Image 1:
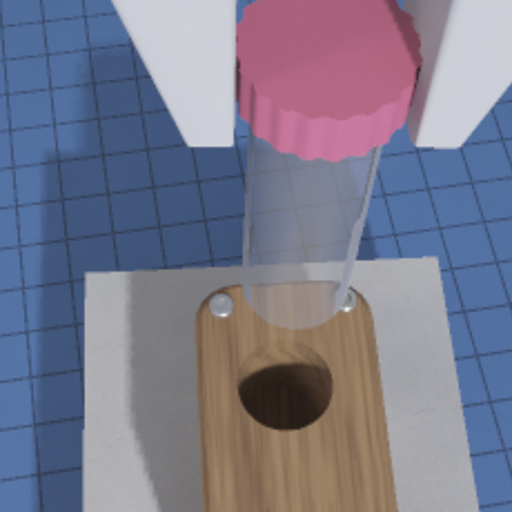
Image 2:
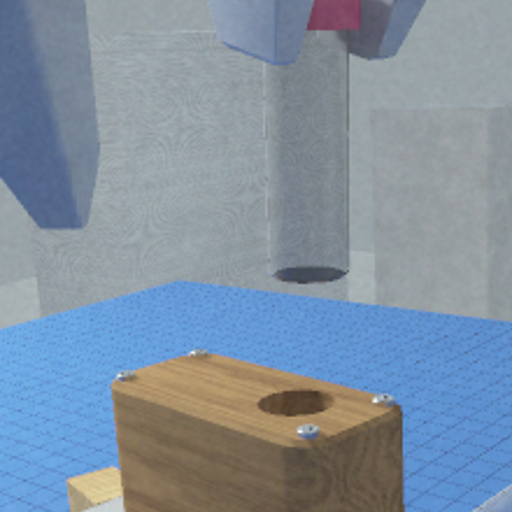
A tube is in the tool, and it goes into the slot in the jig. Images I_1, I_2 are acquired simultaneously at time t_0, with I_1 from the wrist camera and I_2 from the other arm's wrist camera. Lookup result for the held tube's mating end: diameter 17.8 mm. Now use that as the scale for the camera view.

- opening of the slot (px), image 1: (285, 384)
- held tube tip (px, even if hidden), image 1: (294, 283)
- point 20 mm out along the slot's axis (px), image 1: (291, 345)
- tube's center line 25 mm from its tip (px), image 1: (306, 202)
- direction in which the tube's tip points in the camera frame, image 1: [-0.02, 0.49, 0.87]
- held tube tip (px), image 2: (309, 274)
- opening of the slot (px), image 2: (296, 402)
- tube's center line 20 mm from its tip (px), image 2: (307, 183)
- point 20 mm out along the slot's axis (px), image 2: (292, 319)
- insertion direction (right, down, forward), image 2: [0.06, 0.96, 0.26]
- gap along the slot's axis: 31.2 mm
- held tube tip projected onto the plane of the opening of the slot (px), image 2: (315, 408)
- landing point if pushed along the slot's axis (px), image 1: (284, 352)
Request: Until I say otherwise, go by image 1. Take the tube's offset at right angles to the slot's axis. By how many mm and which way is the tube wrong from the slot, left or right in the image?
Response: 1.2 mm left
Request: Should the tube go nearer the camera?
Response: Yes
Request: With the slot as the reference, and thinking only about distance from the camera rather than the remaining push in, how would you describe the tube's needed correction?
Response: Closer to the camera
